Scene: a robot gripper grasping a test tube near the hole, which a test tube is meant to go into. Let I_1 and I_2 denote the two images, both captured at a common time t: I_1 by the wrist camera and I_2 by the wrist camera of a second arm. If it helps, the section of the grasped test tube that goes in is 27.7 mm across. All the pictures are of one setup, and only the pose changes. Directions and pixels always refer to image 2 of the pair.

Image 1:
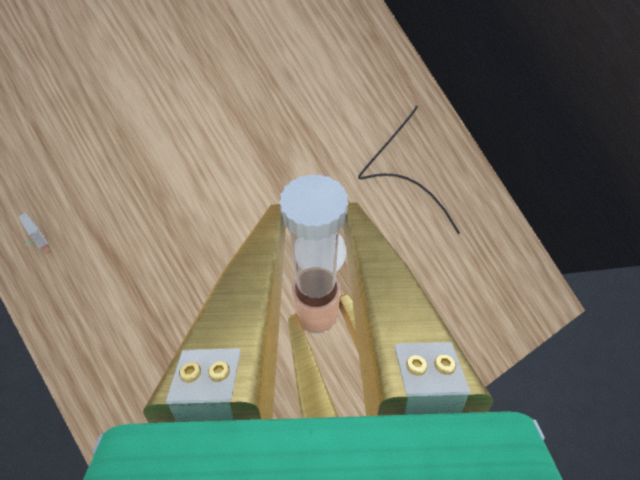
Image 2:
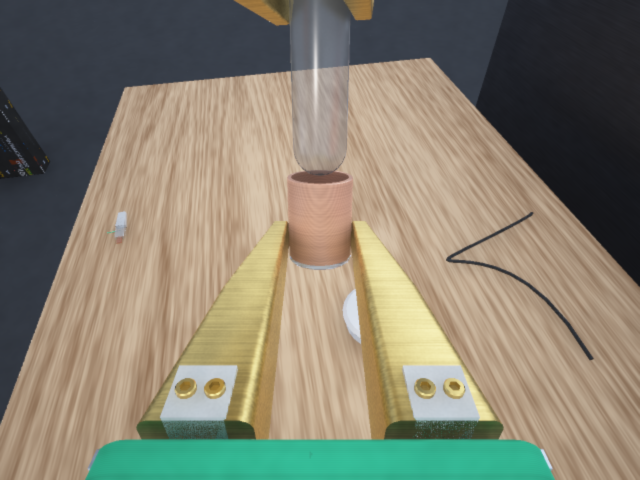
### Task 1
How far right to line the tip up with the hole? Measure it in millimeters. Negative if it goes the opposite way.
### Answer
0.0

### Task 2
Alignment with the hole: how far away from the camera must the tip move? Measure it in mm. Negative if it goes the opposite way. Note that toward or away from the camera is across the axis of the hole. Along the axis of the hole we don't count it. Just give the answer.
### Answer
0.0

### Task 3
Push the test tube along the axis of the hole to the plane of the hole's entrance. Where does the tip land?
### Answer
[320, 176]

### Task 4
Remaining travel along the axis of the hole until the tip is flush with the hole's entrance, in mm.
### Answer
1.0 mm

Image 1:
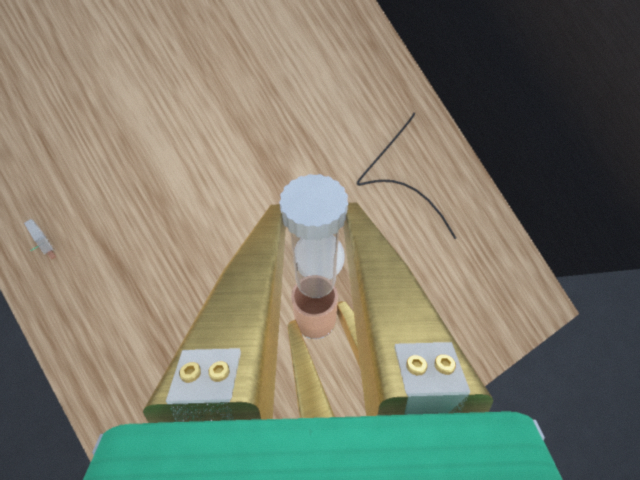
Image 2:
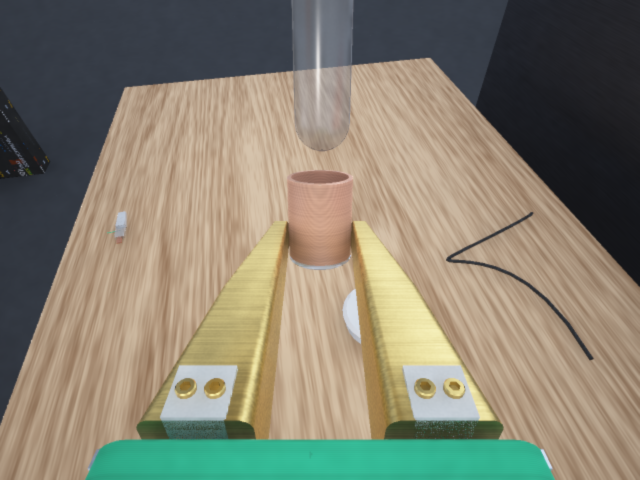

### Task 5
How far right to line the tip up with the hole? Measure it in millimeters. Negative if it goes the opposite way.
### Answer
-1.1

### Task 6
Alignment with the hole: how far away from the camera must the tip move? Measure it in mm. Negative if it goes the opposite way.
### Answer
0.6

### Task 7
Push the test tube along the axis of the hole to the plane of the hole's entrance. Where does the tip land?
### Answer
[322, 176]

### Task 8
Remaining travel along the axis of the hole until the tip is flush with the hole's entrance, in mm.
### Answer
13.6 mm

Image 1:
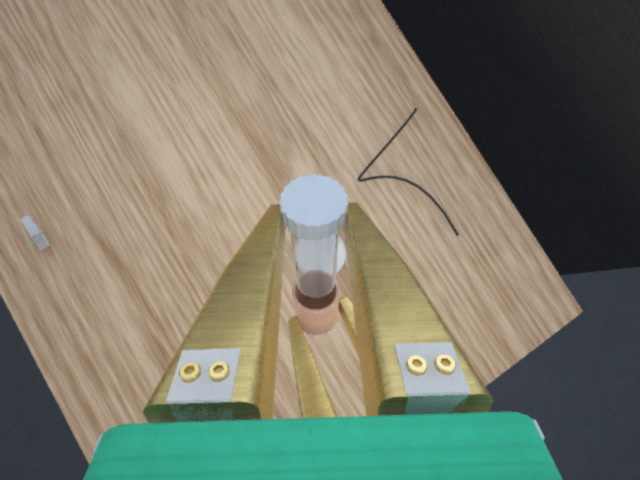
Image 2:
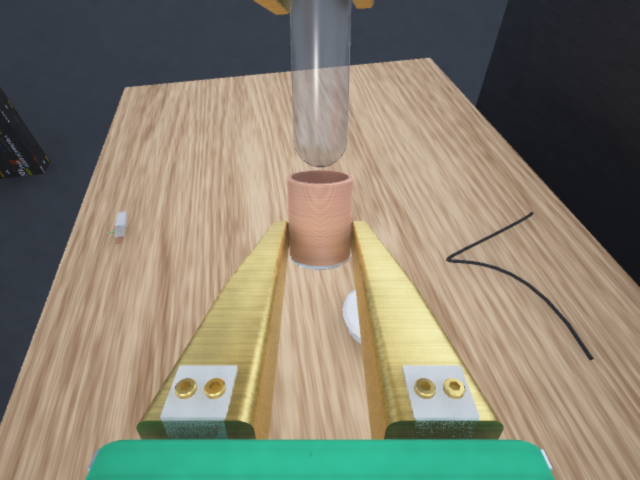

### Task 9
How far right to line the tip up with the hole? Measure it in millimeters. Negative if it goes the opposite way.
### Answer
-0.2

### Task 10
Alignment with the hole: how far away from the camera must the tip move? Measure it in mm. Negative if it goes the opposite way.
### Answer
0.2

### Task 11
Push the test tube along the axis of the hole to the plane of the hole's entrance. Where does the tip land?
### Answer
[320, 176]

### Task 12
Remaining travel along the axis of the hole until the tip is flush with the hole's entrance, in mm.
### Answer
5.3 mm
